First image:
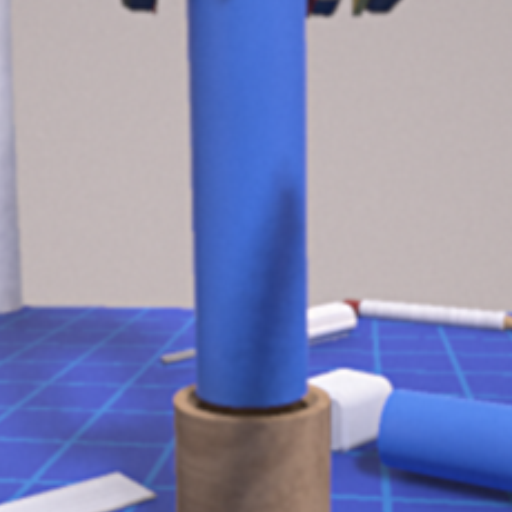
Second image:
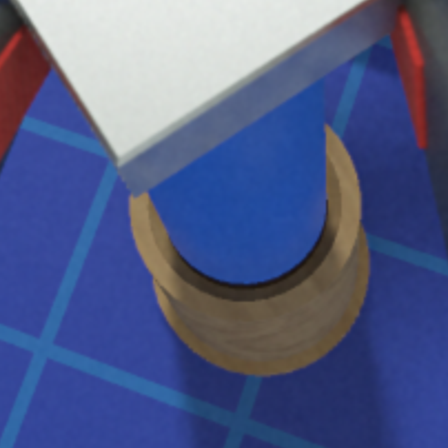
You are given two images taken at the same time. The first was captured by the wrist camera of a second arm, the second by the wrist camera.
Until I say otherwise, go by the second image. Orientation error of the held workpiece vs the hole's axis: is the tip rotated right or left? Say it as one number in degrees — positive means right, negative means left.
0
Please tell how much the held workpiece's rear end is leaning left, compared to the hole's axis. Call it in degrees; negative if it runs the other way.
0
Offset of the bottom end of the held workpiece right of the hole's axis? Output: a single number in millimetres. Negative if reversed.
0.0
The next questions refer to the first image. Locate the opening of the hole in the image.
(252, 397)
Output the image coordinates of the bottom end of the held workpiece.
(252, 389)
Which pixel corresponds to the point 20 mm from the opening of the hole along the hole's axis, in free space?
(251, 305)
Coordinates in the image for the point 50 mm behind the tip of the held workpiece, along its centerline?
(248, 153)
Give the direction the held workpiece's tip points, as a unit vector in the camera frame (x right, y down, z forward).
[0.02, 0.99, 0.15]
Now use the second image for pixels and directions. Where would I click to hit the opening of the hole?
(244, 202)
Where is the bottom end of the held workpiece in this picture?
(243, 199)
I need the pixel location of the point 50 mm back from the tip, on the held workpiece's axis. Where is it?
(219, 100)
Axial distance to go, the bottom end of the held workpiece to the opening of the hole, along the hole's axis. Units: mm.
1.6 mm
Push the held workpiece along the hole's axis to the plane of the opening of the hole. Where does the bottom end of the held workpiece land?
(244, 201)
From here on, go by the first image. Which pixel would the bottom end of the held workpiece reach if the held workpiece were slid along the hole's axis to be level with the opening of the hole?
(252, 397)
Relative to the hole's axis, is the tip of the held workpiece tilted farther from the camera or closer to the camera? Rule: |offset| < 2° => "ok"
ok
